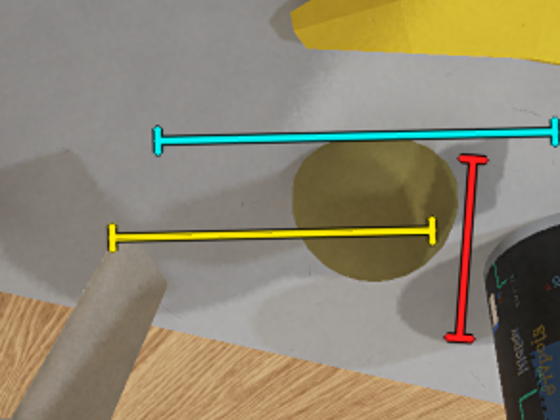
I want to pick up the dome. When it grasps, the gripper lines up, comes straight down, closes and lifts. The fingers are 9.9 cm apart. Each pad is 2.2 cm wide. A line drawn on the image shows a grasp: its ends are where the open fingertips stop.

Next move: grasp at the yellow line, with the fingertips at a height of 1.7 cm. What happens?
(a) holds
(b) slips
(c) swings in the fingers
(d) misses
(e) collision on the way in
e
